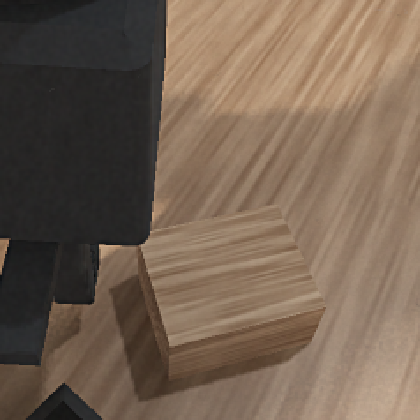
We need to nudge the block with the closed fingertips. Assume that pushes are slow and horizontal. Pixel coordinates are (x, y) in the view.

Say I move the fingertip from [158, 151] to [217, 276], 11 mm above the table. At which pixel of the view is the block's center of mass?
[224, 288]

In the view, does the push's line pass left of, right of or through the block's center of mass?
Through it

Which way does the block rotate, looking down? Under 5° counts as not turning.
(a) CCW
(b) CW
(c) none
c
